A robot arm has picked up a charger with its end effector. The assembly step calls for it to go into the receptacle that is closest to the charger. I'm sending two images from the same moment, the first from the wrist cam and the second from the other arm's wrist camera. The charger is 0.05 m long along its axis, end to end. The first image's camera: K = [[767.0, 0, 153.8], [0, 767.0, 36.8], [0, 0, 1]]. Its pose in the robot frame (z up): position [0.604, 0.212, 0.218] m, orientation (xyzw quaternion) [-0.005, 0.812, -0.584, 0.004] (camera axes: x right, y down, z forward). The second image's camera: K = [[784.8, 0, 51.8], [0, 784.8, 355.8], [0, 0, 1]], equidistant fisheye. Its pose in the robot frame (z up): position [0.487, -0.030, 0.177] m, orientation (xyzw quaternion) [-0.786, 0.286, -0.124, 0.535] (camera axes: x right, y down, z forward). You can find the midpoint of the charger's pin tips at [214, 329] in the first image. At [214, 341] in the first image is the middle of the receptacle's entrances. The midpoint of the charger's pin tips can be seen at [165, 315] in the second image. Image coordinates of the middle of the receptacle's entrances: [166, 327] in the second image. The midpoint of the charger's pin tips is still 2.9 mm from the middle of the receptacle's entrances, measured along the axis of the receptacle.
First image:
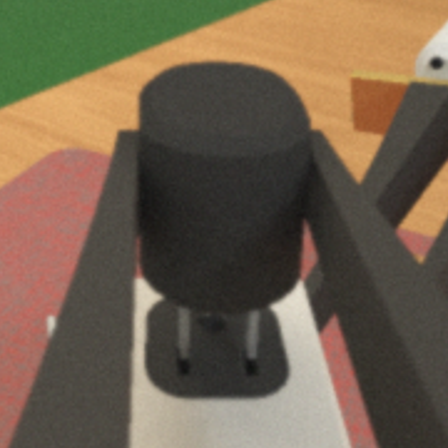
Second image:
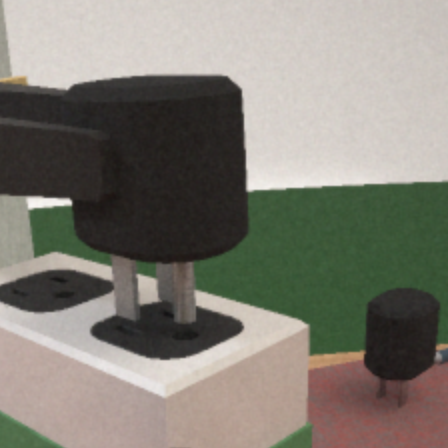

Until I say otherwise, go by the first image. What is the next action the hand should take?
It's lined up and straight, so slide it straight in.
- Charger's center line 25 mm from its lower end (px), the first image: [218, 218]
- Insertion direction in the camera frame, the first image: [0.00, 0.95, 0.32]
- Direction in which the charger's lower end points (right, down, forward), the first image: [0.00, 0.95, 0.32]
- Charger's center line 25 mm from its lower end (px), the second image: [158, 202]
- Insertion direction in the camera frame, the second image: [0.11, 0.91, 0.40]
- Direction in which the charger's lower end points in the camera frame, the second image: [0.11, 0.91, 0.40]
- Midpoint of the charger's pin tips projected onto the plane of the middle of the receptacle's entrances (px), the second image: [166, 327]
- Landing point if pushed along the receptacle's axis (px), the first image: [214, 341]
